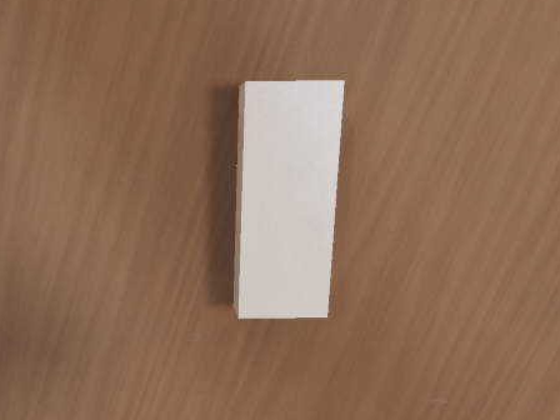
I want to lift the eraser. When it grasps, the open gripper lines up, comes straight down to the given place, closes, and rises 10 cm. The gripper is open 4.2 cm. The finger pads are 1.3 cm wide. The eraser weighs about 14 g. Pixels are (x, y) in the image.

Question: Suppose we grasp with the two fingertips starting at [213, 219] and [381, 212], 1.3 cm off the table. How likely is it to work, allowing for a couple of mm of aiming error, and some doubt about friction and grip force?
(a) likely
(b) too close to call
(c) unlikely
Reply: b
